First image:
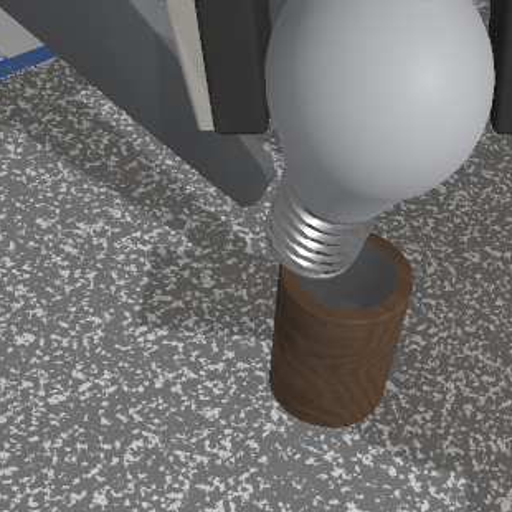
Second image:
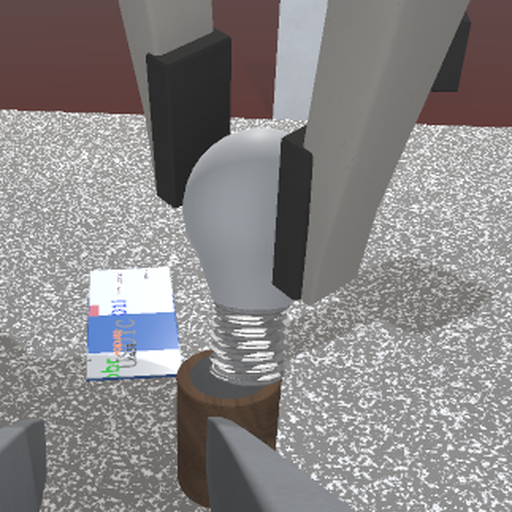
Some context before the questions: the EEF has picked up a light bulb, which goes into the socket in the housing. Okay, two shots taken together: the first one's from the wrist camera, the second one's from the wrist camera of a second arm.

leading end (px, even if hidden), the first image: [310, 240]
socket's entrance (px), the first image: [347, 270]
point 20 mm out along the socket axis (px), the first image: [364, 180]
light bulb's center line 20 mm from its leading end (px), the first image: [344, 163]
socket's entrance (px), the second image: [228, 375]
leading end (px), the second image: [246, 373]
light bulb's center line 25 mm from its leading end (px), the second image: [254, 261]
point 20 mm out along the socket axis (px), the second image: [231, 300]
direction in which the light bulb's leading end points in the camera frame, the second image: [-0.01, 0.91, 0.41]
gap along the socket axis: 5.0 mm
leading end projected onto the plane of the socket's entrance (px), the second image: [245, 391]
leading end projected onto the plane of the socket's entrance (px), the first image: [307, 261]
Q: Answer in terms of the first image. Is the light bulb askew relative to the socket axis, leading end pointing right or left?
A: left
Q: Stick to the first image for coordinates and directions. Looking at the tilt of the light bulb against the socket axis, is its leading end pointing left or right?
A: left
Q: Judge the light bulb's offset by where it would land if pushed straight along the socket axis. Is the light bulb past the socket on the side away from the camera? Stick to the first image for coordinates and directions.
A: Yes
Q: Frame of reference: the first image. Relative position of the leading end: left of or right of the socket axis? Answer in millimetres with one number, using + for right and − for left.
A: -7.3
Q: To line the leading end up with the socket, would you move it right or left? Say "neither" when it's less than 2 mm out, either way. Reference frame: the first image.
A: right
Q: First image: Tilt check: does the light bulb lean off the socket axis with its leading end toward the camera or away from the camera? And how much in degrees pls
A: away, 9.9°
